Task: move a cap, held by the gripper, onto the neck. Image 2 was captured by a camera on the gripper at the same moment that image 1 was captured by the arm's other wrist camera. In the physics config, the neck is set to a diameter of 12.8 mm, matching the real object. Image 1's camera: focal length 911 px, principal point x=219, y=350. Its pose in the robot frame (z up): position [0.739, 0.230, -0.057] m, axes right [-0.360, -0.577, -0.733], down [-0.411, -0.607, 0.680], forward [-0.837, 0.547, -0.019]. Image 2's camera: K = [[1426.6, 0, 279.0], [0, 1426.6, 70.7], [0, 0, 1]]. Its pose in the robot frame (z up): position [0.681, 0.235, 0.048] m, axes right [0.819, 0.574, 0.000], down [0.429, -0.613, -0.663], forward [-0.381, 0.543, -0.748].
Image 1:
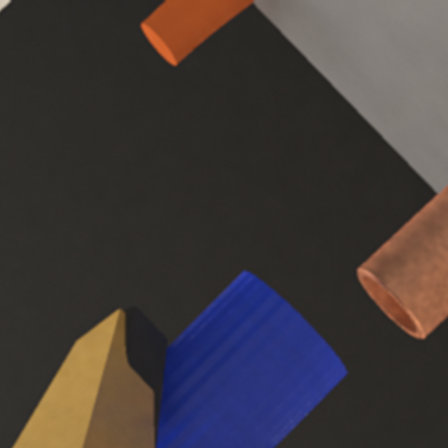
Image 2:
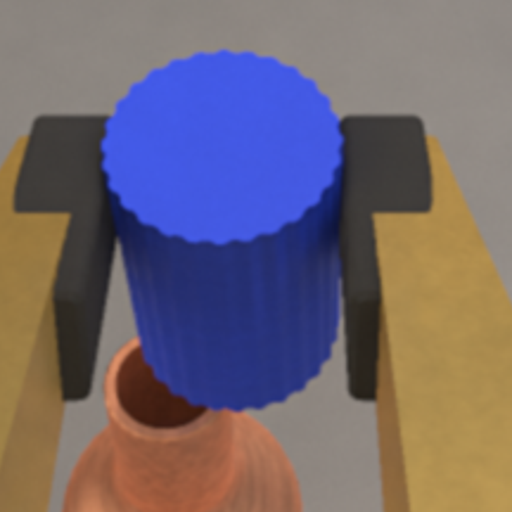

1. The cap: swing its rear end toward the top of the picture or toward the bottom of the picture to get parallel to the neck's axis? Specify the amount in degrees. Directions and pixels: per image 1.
2 deg up
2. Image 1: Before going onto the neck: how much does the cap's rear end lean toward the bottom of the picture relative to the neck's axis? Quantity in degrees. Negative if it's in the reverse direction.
2
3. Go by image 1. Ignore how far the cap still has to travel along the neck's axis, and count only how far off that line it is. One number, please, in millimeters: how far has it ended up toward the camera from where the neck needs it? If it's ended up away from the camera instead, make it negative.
+3 mm
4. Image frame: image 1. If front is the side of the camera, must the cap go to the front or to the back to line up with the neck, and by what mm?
To the back, 3 mm.
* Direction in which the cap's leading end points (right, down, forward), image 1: [0.71, -0.71, 0.04]
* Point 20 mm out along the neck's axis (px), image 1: x=281, y=405
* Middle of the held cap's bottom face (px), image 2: x=238, y=319
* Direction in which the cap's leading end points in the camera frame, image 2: [0.02, 0.64, 0.77]
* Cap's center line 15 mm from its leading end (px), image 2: x=230, y=232
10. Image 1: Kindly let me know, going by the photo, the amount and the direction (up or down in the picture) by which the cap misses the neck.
Up, 7 mm
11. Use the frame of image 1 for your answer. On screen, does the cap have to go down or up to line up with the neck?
Down
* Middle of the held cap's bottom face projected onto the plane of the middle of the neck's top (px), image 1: x=357, y=264
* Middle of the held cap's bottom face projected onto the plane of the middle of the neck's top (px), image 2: x=240, y=379
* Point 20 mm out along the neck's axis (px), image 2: x=153, y=271
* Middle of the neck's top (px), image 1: x=389, y=304
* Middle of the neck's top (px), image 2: x=166, y=381
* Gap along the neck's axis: 1.1 cm
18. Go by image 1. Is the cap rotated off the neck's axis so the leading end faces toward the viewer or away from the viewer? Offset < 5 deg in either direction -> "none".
none
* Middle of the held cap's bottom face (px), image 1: x=294, y=322
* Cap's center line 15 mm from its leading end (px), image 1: x=214, y=403
